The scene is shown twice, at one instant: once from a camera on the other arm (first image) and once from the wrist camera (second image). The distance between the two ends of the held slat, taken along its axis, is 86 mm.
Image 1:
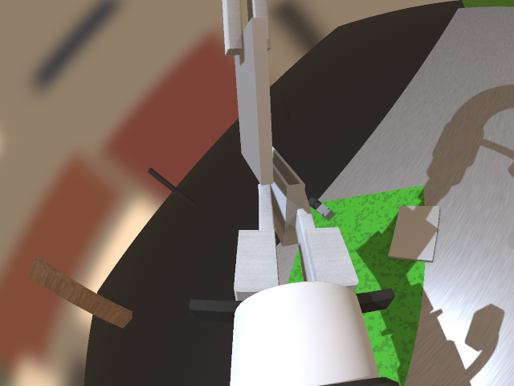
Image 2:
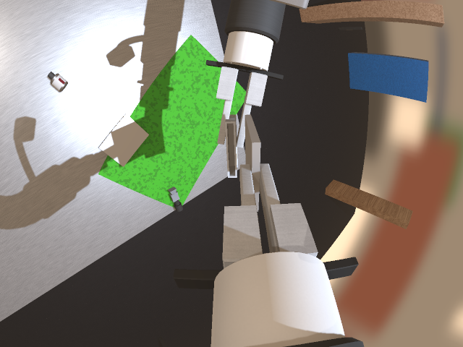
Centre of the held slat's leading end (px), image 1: (254, 165)
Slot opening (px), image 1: (278, 162)
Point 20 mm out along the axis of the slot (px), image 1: (278, 136)
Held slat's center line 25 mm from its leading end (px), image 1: (252, 128)
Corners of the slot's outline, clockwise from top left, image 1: (262, 148), (270, 147), (300, 183), (289, 184)
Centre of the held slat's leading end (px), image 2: (248, 142)
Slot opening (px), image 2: (231, 150)
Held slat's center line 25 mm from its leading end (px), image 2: (249, 150)
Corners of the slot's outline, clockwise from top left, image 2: (227, 123), (233, 123), (235, 176), (229, 176)
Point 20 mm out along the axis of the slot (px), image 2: (231, 156)
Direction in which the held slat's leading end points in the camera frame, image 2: [0.00, -0.50, 0.87]
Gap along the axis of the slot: 0.50 cm
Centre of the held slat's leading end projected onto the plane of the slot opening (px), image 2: (247, 141)
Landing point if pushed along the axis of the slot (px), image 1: (254, 172)
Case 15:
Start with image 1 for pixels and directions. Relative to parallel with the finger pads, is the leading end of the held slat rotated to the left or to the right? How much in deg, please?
0°
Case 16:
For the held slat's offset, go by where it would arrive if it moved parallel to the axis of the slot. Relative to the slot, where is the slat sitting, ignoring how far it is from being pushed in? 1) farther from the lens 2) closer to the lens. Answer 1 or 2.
2
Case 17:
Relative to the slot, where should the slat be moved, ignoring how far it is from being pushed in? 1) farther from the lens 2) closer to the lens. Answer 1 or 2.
1
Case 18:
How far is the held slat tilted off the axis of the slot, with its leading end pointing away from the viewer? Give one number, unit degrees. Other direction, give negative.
-6
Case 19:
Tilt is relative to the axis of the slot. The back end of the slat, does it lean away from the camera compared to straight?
Yes
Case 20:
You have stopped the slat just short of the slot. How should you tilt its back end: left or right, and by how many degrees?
Right, 2°
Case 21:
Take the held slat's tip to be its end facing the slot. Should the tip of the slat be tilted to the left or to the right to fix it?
The tip should be tilted to the left.
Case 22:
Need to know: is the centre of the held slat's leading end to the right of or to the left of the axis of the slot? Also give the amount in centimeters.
1.67 cm left
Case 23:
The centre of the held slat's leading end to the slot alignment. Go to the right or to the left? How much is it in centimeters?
1.67 cm right
